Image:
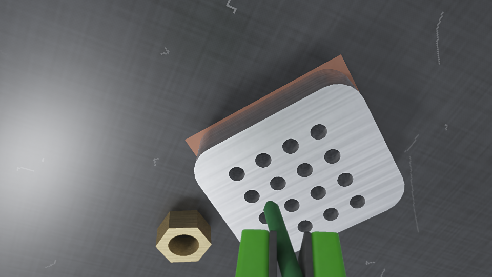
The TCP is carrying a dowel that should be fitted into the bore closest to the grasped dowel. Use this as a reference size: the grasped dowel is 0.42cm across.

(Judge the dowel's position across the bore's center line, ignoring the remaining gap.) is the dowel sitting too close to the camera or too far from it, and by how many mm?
too close to the camera, 1.6 mm

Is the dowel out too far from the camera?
No

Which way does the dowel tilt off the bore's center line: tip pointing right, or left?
Left

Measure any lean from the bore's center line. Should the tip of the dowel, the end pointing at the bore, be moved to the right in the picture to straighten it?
Yes

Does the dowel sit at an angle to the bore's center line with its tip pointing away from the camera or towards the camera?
Away

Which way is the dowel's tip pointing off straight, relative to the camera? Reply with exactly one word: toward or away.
away
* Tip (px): (269, 204)
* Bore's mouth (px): (263, 160)
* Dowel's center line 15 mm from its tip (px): (279, 236)
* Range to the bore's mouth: 14.2 cm
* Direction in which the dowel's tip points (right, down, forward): [-0.10, -0.36, 0.93]
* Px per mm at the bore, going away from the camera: 2.7
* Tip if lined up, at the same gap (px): (267, 209)
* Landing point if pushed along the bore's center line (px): (264, 155)
